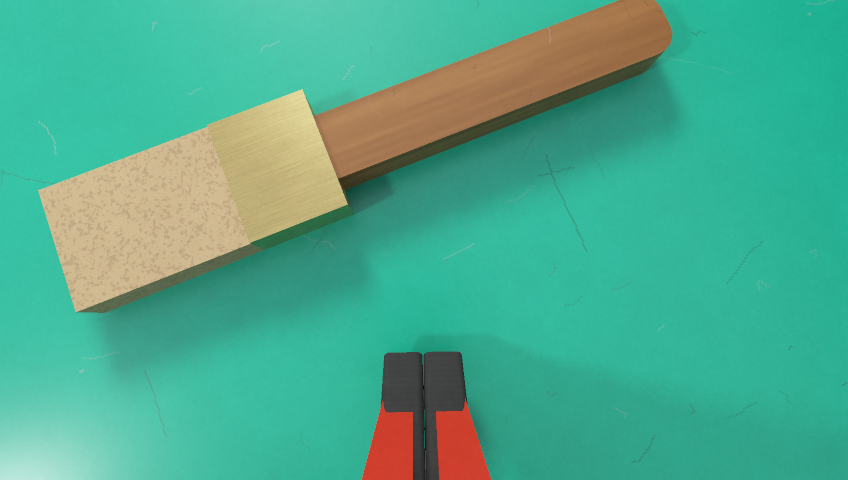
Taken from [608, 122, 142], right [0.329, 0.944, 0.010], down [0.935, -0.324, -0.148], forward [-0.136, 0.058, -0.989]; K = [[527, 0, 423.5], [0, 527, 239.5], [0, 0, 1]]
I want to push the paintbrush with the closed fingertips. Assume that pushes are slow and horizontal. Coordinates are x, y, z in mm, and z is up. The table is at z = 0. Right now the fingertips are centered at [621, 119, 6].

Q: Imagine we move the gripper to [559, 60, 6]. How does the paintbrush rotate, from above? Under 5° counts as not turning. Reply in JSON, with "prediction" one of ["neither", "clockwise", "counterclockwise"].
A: {"prediction": "clockwise"}

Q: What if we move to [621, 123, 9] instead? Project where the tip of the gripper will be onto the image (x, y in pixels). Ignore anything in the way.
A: [439, 366]
